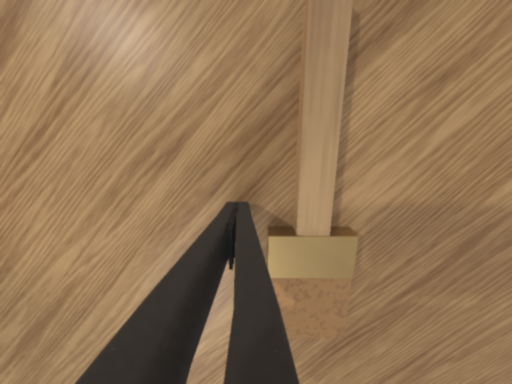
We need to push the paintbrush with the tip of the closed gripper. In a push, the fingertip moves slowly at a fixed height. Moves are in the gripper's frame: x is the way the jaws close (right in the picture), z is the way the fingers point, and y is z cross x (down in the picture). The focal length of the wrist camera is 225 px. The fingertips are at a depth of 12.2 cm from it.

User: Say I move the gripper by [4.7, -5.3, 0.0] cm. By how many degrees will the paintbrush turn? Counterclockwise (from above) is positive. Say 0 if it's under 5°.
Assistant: -13
